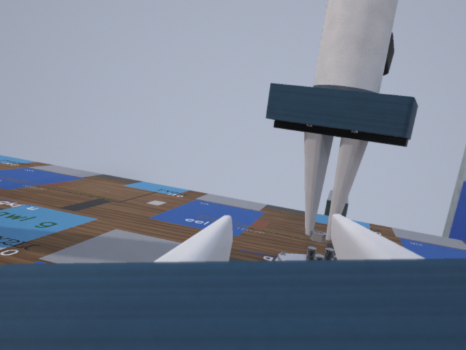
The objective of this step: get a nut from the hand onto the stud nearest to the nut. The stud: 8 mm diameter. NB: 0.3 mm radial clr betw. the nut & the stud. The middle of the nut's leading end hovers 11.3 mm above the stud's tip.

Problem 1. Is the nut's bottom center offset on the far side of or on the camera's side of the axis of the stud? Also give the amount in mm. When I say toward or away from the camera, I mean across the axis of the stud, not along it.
Can't tell exactly from this view: somewhere between 2 mm to the far side and 13 mm to the far side. A closer look or another angle would help.

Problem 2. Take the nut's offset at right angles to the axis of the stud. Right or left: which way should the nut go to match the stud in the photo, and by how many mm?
Right, 4 mm

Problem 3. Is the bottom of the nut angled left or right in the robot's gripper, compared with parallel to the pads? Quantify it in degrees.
Unclear from this view: probably between 14° left and 15° right. I'd look again from closer, or from another side.

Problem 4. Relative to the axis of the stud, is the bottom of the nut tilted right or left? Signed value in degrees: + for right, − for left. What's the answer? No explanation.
-2

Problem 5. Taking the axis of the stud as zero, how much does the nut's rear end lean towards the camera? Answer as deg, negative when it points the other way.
-5

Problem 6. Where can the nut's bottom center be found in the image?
[317, 240]

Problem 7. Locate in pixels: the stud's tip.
[319, 255]

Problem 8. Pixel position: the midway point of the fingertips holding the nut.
[318, 237]

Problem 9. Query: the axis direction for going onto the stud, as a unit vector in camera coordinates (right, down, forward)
[-0.14, 0.96, 0.22]

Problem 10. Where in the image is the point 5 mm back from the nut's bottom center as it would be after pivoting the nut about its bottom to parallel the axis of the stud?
[318, 234]

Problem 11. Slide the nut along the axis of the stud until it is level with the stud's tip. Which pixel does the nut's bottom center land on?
[315, 253]
